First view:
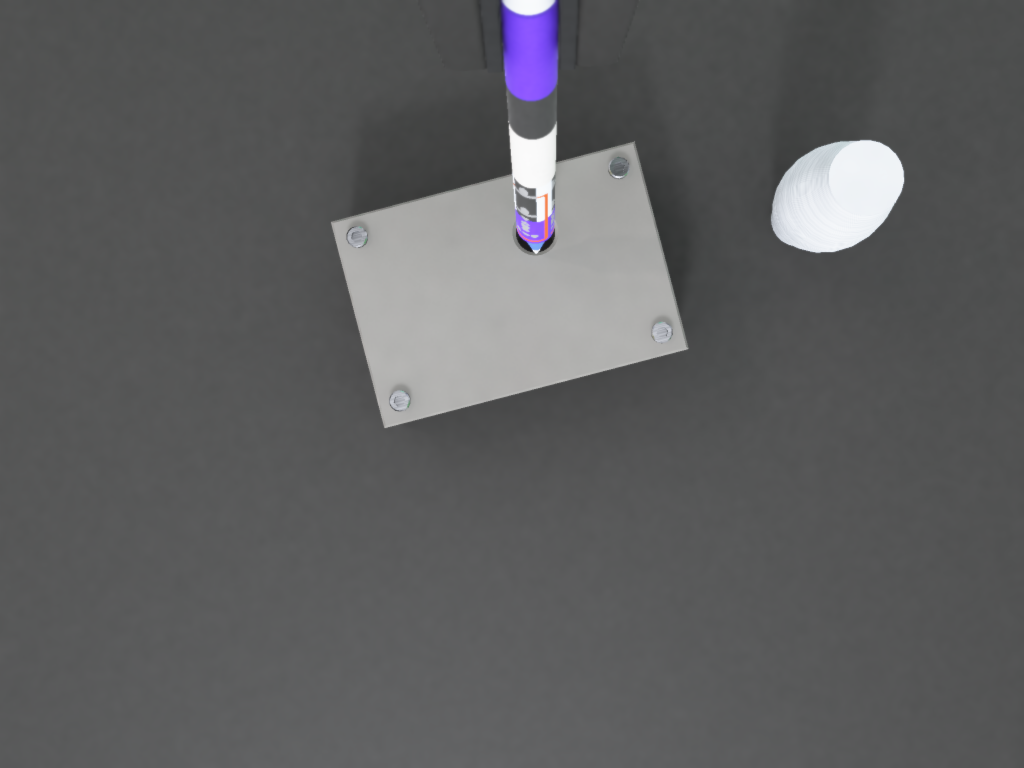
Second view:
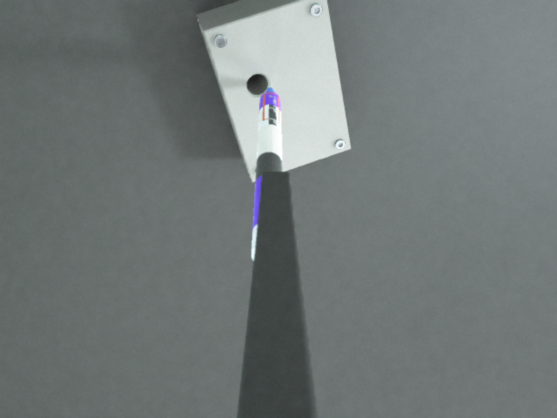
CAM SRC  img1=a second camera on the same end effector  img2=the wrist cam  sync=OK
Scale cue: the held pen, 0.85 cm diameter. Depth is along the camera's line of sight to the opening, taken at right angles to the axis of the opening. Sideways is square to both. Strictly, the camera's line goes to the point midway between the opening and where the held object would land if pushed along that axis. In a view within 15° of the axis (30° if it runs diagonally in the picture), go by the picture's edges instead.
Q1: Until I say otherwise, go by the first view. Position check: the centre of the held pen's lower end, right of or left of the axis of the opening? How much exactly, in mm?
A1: 0 mm
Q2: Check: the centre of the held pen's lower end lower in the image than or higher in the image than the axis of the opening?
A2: Lower
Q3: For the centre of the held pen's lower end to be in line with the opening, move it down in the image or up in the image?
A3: Up
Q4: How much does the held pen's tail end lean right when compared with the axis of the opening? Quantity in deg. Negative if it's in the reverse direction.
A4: -1
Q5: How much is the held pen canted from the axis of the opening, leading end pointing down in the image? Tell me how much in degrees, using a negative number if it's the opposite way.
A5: 14
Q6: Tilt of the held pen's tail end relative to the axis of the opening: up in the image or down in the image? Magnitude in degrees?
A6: Up, 14°
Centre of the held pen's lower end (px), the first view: (536, 251)
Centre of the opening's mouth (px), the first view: (535, 232)
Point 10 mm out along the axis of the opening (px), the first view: (535, 225)
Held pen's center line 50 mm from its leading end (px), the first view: (533, 155)
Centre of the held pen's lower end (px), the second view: (270, 86)
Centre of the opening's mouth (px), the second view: (257, 85)
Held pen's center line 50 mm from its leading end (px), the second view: (269, 142)
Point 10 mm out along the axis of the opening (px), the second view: (262, 94)
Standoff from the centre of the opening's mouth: 3 mm
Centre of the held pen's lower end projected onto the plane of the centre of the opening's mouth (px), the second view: (268, 84)
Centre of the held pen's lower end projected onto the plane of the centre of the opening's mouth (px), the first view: (536, 253)
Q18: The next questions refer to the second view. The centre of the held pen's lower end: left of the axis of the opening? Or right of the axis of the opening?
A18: Right
